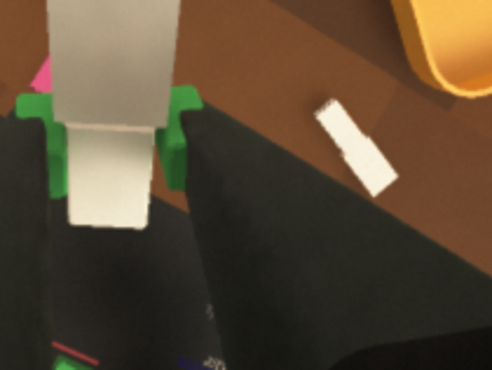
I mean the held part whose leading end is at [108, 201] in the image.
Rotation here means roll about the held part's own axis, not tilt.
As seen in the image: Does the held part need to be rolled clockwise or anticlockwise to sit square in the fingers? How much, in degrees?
7.4 degrees anticlockwise
